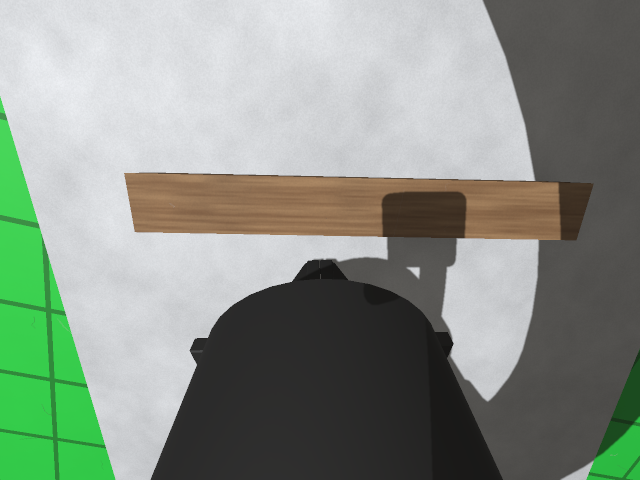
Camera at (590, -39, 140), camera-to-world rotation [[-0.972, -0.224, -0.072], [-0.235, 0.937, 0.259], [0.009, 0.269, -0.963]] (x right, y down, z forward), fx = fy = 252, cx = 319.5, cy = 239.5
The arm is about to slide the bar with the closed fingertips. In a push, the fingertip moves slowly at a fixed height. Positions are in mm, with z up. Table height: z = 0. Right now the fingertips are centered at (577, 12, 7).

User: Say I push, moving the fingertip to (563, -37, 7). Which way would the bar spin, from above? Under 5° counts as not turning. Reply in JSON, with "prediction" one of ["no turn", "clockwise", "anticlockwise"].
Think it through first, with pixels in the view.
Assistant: The push goes from (319, 266) to (367, 186).
In the view, it goes mostly up.
The center of mass is at (356, 205).
The push's line passes through the center of mass.
Pushing up, through the center of mass, slides it with almost no turn.
Answer: {"prediction": "no turn"}
